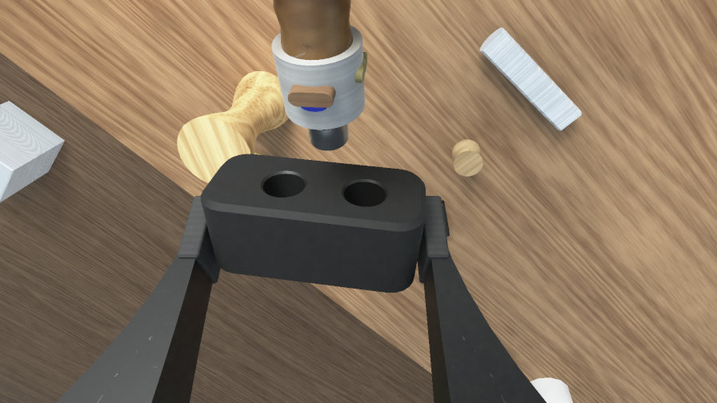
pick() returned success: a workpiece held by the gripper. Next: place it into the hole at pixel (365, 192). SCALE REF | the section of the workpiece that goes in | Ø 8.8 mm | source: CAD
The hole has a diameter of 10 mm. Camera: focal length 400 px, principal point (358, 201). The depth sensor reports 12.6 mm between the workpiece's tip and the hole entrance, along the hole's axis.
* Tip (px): (329, 138)
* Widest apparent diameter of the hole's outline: 42 px
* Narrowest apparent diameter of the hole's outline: 25 px
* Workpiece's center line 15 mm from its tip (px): (321, 78)
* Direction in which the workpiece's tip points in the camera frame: [0.04, 0.65, 0.76]
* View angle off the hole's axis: 53°
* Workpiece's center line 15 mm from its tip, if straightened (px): (328, 71)
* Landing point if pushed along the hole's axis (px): (329, 184)
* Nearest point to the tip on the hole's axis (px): (367, 145)
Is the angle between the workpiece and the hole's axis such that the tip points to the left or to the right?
Right
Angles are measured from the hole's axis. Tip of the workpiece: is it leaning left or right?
Right.
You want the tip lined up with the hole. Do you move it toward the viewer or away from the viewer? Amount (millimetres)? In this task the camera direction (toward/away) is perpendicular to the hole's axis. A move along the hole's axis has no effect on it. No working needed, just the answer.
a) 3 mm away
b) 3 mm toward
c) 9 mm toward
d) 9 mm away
b
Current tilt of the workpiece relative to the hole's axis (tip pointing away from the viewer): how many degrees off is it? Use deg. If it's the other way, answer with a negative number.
11
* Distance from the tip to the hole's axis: 9 mm
